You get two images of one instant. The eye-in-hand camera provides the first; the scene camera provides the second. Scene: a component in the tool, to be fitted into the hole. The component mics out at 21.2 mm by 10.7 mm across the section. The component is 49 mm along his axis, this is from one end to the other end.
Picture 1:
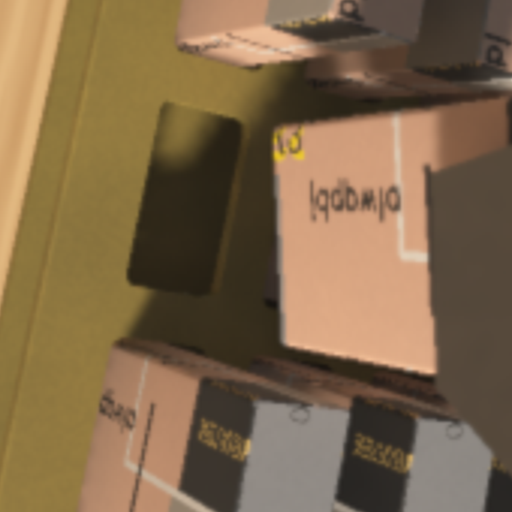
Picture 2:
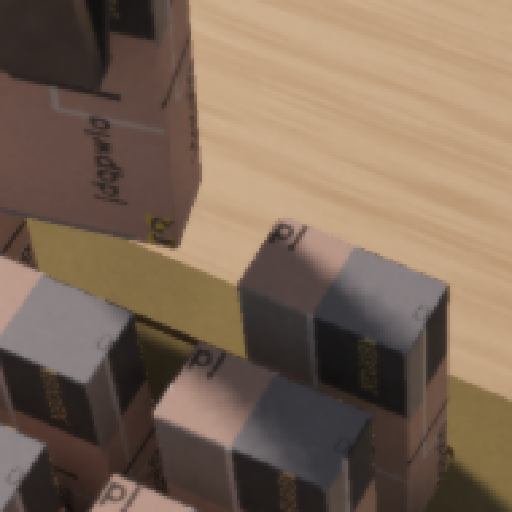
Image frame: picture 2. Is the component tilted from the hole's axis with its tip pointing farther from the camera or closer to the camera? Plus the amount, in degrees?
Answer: farther, 2°

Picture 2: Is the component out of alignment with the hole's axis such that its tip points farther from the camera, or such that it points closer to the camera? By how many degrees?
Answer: farther, 2°

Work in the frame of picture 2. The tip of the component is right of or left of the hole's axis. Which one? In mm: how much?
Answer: left, 1.5 mm

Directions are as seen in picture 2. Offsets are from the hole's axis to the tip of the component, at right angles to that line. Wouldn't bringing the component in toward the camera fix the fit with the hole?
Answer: Yes

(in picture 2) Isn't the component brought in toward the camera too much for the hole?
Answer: No

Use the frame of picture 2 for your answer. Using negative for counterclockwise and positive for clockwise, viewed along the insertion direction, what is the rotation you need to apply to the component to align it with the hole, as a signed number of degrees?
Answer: +13°

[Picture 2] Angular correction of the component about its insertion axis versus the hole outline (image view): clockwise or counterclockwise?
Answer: clockwise

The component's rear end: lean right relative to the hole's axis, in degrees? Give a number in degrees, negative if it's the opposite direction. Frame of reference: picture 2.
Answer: 2

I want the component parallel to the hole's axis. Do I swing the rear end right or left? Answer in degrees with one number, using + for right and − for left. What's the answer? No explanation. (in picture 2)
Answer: -2

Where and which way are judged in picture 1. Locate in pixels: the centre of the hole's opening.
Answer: (190, 199)

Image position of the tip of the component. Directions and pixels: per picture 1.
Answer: (324, 231)

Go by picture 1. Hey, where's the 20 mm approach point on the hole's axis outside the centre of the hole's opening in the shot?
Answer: (264, 206)

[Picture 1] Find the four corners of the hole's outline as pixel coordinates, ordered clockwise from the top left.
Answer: (162, 97), (252, 120), (217, 299), (123, 284)

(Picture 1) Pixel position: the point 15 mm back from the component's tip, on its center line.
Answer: (410, 234)

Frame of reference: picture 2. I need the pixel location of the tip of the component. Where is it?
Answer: (100, 194)

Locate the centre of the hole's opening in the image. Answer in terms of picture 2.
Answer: (147, 365)

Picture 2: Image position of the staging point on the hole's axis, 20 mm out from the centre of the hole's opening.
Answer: (129, 272)

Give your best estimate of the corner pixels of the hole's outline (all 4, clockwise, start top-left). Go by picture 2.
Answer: (93, 294), (251, 361), (203, 437), (43, 368)

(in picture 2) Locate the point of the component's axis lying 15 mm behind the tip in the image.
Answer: (89, 111)

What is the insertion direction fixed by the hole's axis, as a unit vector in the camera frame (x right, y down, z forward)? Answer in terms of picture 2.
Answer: [0.01, 0.47, 0.88]

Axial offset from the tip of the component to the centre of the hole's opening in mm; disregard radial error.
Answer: 34.0 mm

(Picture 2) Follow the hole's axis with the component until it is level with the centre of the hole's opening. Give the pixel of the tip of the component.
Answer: (134, 358)

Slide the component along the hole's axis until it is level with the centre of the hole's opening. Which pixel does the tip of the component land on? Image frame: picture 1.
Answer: (186, 215)
